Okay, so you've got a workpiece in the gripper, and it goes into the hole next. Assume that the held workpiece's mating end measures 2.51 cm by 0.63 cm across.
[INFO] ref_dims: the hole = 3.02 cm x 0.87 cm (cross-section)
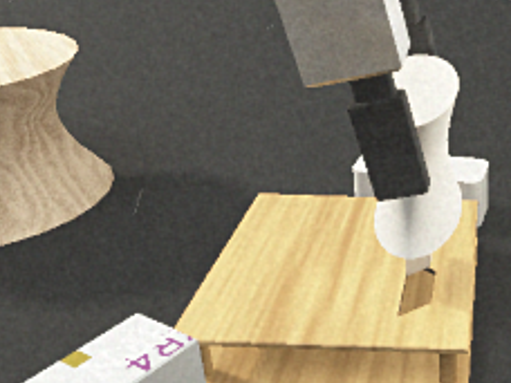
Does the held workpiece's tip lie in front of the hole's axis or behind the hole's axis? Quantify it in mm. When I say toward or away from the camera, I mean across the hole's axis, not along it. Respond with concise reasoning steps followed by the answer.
Leading end at [421, 252], hole at [418, 286]
Gap along the axis ≈ 6.8 mm
Pushed straight in, it lands at [422, 272]
Its miss has a component of 13.9 px away from the viewer
Scale that way ≈ 1.92 px/mm
Offset = 13.9 / 1.92 = 7.2 mm
Answer: 7.2 mm behind
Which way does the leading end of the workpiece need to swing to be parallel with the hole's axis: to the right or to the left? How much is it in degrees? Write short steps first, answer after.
Leading end at [421, 252]
50 mm back along its center line: [412, 92]
If it were straight, that would be at [419, 90]
The difference has a component of 7.5 px to the left
At about 3.84 px/mm, that's 7.5 / 3.84 = 2.0 mm
Its top leans asin(2.0 / 50) = 2° that way, so its leading end points to the right
Answer: 2° left
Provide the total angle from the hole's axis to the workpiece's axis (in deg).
3
